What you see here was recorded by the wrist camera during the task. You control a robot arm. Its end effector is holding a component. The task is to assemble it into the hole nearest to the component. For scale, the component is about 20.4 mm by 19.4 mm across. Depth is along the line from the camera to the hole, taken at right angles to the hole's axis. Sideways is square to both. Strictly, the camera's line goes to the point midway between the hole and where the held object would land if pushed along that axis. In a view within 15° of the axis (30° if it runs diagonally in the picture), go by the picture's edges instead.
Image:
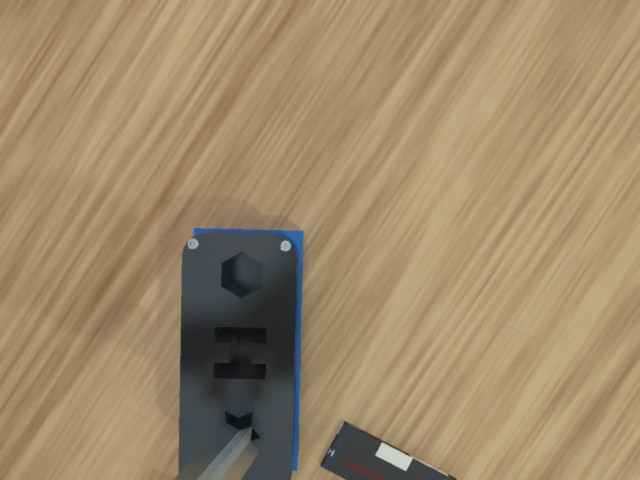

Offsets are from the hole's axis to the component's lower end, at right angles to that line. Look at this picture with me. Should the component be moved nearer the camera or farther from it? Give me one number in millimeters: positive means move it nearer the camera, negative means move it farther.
+3 mm
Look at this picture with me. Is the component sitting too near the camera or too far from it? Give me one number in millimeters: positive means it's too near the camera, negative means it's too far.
-3 mm
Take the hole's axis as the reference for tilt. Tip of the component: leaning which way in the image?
Right
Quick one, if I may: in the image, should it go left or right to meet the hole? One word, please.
left
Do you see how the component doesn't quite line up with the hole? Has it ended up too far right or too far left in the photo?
It's ended up too far right.
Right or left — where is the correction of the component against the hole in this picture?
Left
